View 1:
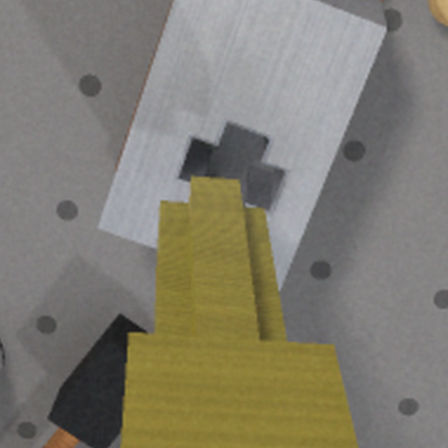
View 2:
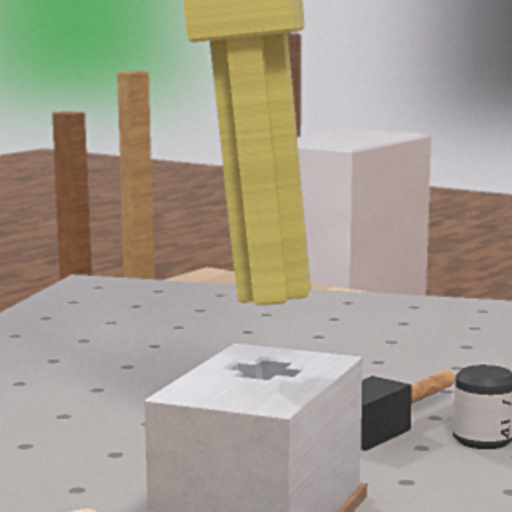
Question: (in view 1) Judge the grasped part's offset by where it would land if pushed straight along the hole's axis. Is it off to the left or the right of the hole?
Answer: left
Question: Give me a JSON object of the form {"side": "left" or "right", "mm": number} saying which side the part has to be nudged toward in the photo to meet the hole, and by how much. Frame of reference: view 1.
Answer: {"side": "right", "mm": 2.2}
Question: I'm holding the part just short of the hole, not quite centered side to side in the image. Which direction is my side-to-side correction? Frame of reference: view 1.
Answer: Rightward.
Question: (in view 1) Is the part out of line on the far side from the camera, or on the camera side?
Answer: On the far side from the camera, 3.8 mm.
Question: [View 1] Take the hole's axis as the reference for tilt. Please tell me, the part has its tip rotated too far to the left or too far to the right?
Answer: Too far to the left.
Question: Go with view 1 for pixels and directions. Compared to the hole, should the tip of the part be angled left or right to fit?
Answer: Right.
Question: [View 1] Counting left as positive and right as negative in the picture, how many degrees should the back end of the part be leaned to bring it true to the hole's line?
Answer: 6.1°
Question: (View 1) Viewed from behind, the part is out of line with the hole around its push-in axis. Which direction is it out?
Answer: Counterclockwise
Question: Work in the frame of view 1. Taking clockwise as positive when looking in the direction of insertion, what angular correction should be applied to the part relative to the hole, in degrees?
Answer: 14.2°
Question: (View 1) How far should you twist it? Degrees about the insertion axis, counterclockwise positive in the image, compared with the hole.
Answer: -14.2
